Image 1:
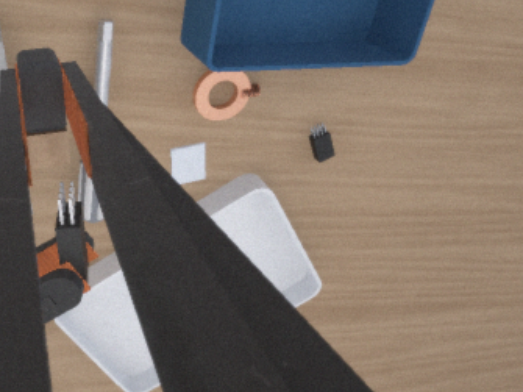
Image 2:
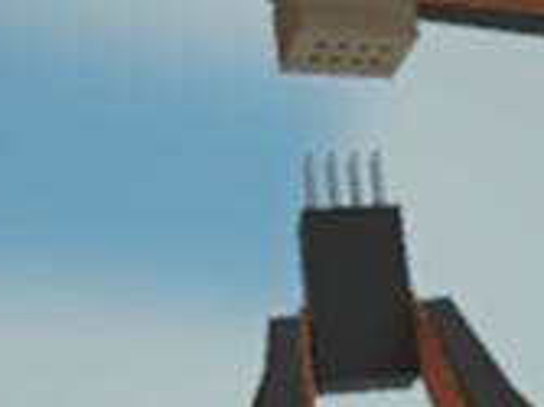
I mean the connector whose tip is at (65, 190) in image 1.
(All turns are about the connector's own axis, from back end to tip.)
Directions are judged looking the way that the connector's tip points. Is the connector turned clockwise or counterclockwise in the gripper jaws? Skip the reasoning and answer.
clockwise
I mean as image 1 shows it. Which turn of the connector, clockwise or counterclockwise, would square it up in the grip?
clockwise
